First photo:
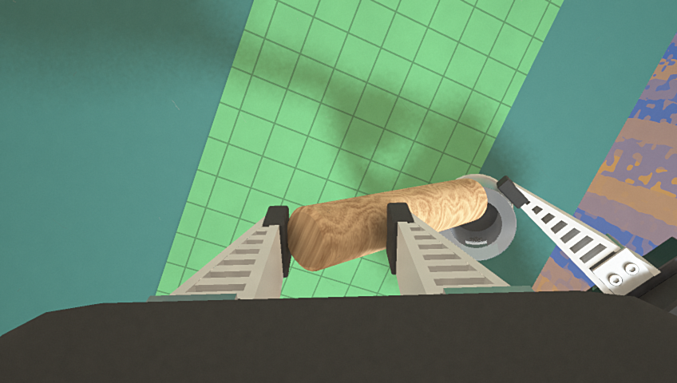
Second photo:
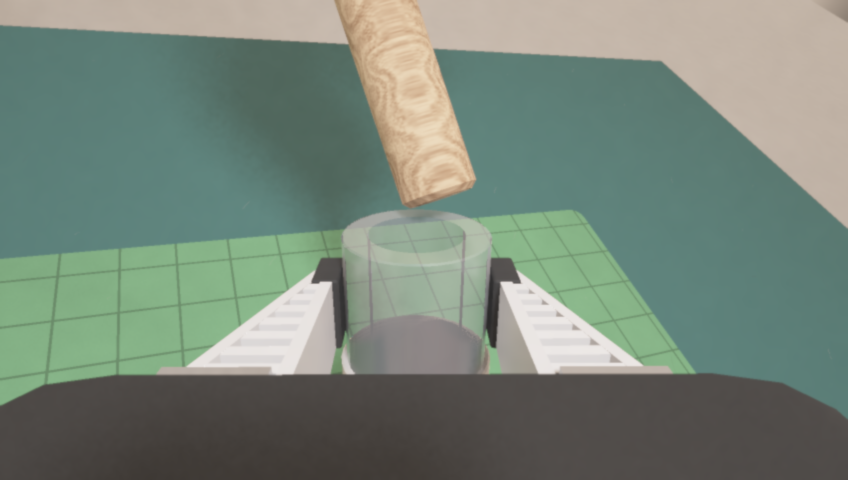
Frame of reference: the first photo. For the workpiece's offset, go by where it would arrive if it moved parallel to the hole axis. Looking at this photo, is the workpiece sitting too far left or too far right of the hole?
It's sitting too far left.
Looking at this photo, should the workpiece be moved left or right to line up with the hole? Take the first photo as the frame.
It should be moved right.
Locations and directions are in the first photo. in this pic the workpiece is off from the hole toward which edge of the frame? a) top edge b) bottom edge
a
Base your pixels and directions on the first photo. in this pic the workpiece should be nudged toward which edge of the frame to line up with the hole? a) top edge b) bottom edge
b
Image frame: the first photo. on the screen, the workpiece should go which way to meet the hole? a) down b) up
a
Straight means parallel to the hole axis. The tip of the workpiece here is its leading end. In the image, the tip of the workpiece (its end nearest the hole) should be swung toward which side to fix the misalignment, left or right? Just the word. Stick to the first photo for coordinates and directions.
left
